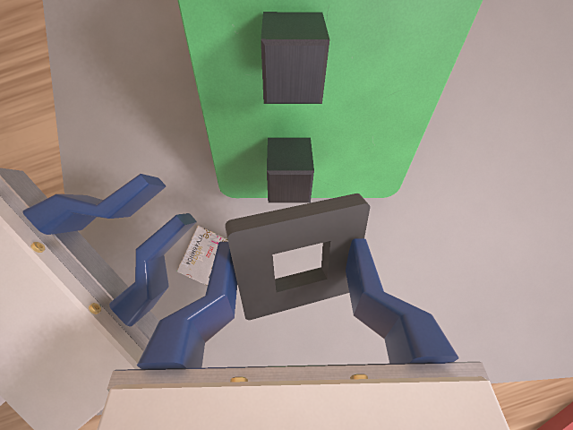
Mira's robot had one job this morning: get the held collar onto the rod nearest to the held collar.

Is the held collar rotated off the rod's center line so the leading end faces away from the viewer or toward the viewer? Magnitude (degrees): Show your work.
Leading end at (296, 255)
10 mm back along its center line: (304, 272)
If it were straight, that would be at (297, 276)
The difference has a component of 2.2 px toward the viewer
At about 1.19 px/mm, that's 2.2 / 1.19 = 1.8 mm
Its rear end leans asin(1.8 / 10) = 10° that way, so its leading end points away from the viewer
So: away, 10 deg

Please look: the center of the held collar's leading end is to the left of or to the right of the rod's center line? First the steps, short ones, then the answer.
Leading end at (296, 255), rod at (289, 189)
Gap along the axis ≈ 39.9 mm
Pushed straight on, it lands at (293, 189)
Its miss has a component of 3.8 px to the right
Scale that way ≈ 1.95 px/mm
Offset = 3.8 / 1.95 = 1.9 mm
So: right

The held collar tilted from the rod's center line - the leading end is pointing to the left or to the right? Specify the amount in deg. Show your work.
Leading end at (296, 255)
10 mm back along its center line: (304, 272)
If it were straight, that would be at (297, 276)
The difference has a component of 6.8 px to the right
At about 2.45 px/mm, that's 6.8 / 2.45 = 2.8 mm
Its rear end leans asin(2.8 / 10) = 16° that way, so its leading end points to the left
So: left, 16 deg

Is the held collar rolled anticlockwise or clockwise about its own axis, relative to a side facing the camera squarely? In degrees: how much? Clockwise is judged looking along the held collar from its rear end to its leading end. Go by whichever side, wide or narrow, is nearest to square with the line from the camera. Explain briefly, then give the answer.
Across its leading end, its midline runs from (234, 270) to (353, 241)
Square to the camera, that would run from (239, 280) to (353, 229)
So it's rolled about 16° clockwise
So: clockwise, 16 deg

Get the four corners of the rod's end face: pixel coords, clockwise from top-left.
(269, 174), (311, 174), (308, 202), (270, 202)

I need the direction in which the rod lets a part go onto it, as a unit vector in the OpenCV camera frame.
[-0.01, -0.78, 0.62]

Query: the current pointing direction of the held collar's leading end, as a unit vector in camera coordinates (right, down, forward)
[-0.28, -0.62, 0.74]
